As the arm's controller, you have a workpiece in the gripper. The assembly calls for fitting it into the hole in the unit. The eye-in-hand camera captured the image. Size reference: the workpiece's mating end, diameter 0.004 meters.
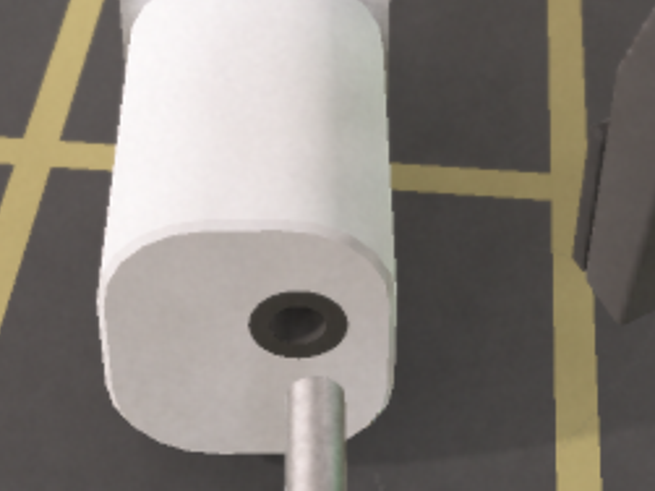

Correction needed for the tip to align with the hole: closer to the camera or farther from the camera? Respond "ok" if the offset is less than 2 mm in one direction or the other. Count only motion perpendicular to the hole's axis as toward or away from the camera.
Farther

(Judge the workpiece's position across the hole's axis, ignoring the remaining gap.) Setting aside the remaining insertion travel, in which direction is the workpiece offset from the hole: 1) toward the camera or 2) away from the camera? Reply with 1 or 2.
1

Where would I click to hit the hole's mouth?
[298, 324]

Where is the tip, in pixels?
[315, 389]

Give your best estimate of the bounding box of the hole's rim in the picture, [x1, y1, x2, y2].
[270, 306, 325, 343]

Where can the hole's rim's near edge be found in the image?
[298, 305]

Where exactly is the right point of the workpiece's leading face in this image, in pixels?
[335, 389]

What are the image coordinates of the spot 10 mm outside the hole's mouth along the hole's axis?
[297, 427]

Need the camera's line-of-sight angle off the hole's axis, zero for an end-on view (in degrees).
49.3

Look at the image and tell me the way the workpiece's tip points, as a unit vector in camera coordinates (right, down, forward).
[-0.01, -0.57, 0.82]

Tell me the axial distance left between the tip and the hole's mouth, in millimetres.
18

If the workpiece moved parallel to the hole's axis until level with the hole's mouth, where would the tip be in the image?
[314, 201]

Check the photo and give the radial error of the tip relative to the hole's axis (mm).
14
